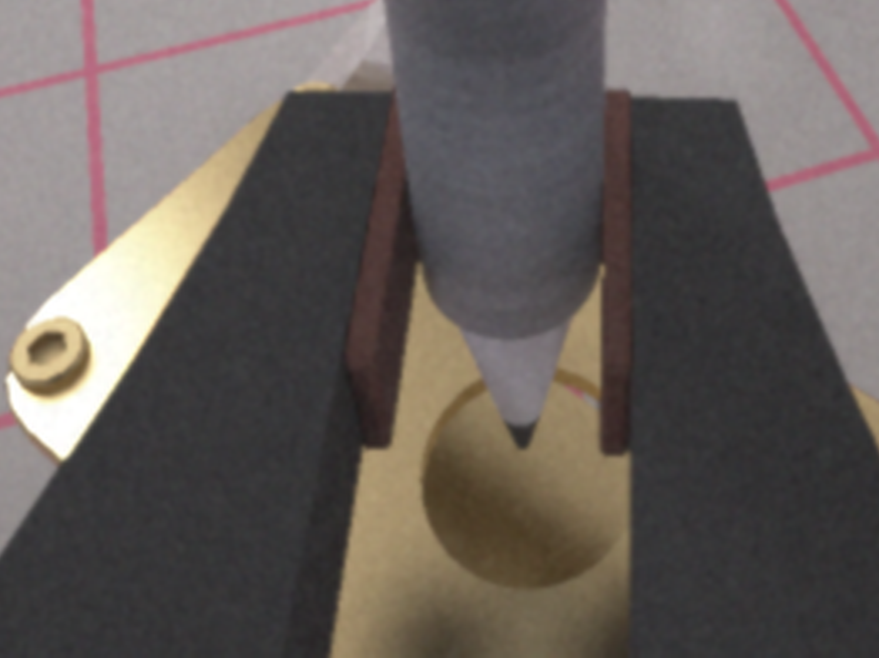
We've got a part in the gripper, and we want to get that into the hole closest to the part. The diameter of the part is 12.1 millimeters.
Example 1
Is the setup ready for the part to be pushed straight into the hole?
Yes. It's lined up and straight, so push it straight in.
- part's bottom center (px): (522,442)
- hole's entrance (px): (530,469)
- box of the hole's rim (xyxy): [420, 365, 639, 589]
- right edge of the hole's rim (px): (638,459)
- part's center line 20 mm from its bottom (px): (514,304)
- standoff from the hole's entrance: 7.7 mm
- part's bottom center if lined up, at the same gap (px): (527,424)
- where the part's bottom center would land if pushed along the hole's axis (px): (525,487)
